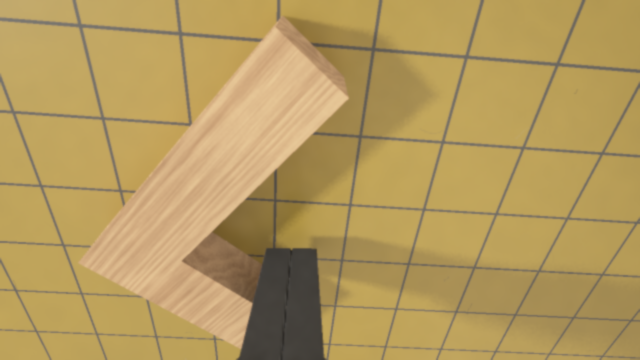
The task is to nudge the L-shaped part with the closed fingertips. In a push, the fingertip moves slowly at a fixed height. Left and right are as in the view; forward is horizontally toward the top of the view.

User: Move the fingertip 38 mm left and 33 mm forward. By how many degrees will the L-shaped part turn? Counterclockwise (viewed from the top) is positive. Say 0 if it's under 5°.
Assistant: 0
